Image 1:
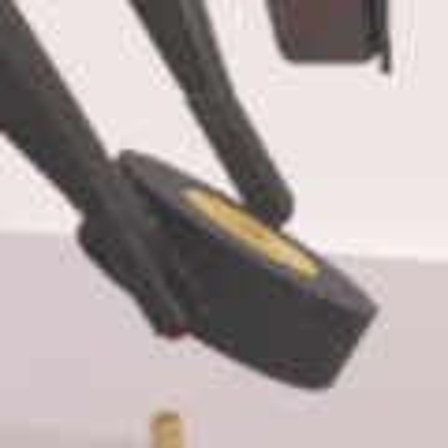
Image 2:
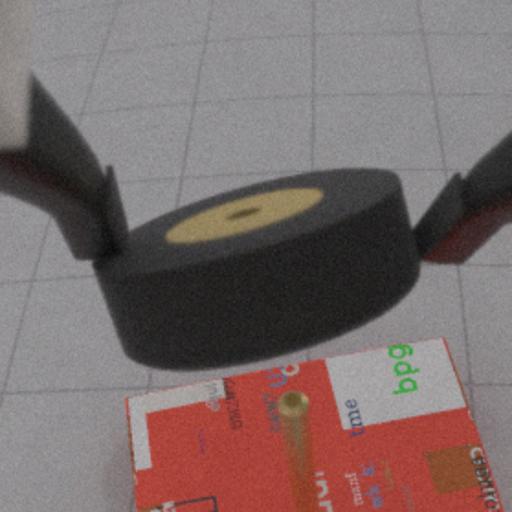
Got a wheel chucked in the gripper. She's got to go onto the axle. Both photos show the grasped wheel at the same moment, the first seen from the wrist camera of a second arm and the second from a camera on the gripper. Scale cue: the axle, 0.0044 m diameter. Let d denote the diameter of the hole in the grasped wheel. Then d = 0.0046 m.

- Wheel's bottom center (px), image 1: (204, 311)
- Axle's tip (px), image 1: (165, 410)
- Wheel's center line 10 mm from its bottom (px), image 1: (242, 248)
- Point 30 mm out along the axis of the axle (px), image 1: (154, 189)
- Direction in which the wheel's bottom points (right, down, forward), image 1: [-0.54, 0.80, 0.25]
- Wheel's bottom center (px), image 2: (270, 305)
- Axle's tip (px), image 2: (292, 400)
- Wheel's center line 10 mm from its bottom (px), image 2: (249, 232)
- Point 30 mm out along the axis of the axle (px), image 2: (271, 248)
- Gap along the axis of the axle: 14 mm
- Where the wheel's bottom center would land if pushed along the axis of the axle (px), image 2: (280, 368)
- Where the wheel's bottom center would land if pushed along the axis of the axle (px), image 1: (208, 410)
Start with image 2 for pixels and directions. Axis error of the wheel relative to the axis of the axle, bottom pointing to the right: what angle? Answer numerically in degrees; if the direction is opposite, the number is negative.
7.2
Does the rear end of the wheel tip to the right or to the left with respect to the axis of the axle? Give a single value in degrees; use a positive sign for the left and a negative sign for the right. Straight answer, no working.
7.2
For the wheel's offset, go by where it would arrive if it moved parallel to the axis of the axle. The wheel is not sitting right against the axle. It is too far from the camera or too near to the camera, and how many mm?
Too far from the camera, by 6 mm.
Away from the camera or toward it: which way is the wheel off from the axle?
away
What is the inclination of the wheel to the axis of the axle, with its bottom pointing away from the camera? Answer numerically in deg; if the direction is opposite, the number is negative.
-31.1
